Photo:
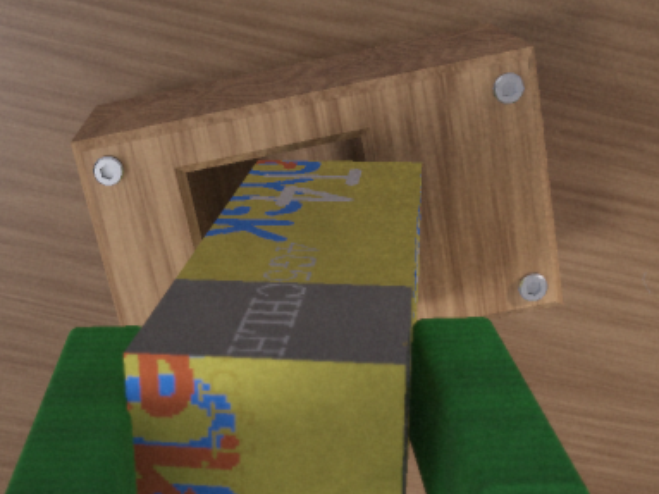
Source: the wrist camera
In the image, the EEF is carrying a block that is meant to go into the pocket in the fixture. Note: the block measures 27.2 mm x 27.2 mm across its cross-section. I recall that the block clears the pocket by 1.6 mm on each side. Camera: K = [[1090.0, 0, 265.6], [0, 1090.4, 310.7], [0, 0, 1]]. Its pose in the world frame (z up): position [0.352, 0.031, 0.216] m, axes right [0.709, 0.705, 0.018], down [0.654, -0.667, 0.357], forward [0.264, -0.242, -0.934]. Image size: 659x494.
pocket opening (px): x=290, y=241
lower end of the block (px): x=338, y=239
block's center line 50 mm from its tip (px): x=304, y=354
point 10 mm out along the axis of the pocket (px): x=293, y=259
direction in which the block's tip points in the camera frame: [0.15, -0.35, 0.92]
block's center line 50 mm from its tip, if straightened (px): x=370, y=356
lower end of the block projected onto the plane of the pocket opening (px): x=337, y=233

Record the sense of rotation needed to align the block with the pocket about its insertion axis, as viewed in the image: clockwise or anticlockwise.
anticlockwise

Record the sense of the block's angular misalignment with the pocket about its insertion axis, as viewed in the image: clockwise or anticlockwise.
clockwise

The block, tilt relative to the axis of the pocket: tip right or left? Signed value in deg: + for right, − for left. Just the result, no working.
9

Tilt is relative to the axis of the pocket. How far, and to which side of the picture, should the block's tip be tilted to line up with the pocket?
9° to the left

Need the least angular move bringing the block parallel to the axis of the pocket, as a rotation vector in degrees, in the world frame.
[-7, 7, 0]

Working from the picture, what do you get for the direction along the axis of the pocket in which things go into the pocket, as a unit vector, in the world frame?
[0.00, 0.00, -1.00]

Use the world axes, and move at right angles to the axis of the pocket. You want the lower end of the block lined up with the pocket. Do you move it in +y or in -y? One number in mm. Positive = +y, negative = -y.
-6.5

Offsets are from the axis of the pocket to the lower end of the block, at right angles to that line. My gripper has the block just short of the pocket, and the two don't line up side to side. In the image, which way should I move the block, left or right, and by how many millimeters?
Left, 8.1 mm

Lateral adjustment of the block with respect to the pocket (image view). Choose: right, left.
Left
